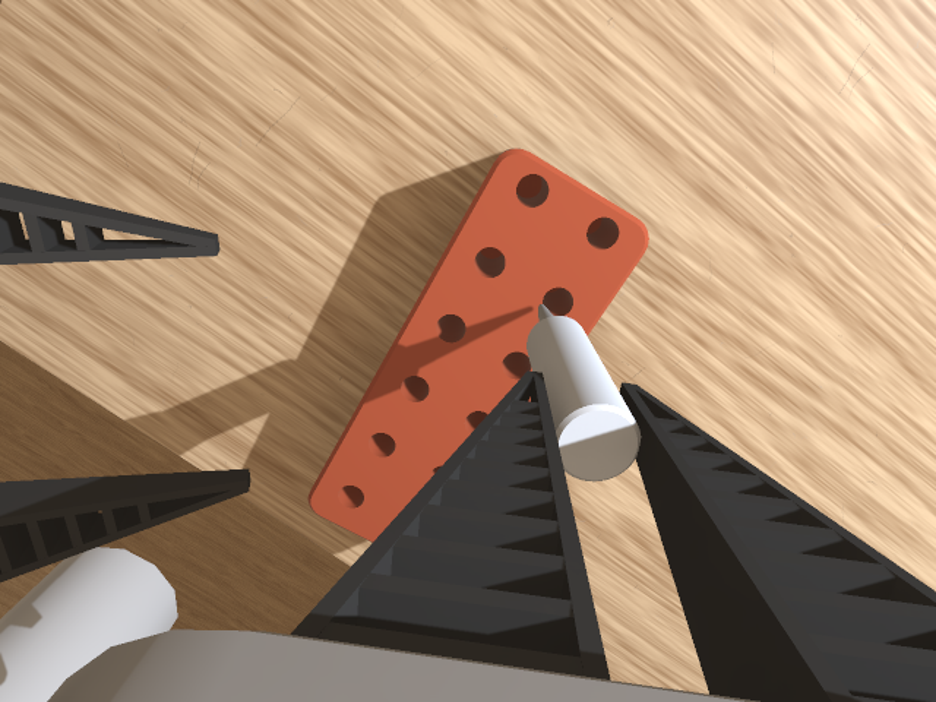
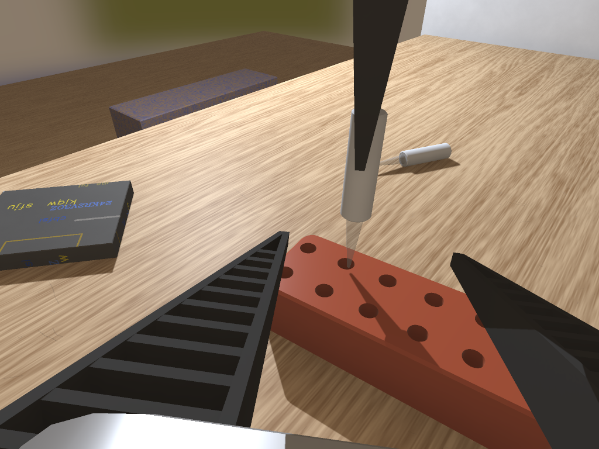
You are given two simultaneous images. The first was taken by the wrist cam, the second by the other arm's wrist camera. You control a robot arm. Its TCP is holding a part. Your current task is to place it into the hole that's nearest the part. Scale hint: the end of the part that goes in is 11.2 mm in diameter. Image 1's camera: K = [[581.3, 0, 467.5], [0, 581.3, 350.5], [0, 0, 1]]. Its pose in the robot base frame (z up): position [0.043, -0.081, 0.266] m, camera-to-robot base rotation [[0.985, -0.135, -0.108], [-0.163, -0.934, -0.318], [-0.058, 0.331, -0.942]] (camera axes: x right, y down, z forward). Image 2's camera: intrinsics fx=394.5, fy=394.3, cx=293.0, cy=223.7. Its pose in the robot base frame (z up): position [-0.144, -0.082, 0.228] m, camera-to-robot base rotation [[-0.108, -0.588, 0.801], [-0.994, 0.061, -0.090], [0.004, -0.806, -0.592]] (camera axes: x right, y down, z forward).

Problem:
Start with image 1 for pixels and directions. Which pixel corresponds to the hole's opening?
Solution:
[557, 302]
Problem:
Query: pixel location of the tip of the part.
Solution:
[541, 306]
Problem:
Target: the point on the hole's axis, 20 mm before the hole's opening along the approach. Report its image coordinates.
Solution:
[562, 316]
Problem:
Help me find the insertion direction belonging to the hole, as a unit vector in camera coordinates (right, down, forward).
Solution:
[0.06, -0.33, 0.94]
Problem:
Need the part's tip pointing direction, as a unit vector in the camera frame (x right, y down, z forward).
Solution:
[0.00, -0.35, 0.94]
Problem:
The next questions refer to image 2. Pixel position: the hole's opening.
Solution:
[346, 263]
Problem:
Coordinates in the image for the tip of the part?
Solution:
[348, 266]
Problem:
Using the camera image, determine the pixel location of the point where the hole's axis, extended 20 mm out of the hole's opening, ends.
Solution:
[348, 241]
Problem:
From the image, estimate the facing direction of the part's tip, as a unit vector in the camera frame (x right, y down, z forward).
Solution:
[-0.03, 0.84, 0.55]
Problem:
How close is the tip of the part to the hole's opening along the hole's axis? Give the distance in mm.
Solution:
3.2 mm
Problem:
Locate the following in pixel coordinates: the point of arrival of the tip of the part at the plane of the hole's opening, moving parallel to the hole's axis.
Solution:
[348, 270]
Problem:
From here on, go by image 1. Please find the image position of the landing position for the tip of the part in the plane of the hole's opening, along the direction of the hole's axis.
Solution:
[540, 304]
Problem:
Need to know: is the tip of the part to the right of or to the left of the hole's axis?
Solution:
left
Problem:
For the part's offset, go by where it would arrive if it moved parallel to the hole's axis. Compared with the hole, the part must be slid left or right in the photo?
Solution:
Right
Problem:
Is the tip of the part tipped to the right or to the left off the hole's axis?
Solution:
left
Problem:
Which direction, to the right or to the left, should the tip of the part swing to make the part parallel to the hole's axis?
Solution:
right
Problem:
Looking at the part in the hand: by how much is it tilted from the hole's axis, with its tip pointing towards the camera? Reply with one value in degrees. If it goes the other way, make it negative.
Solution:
2
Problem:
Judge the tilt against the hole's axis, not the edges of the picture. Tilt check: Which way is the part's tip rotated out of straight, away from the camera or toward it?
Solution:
The tip is rotated 2° toward the camera.
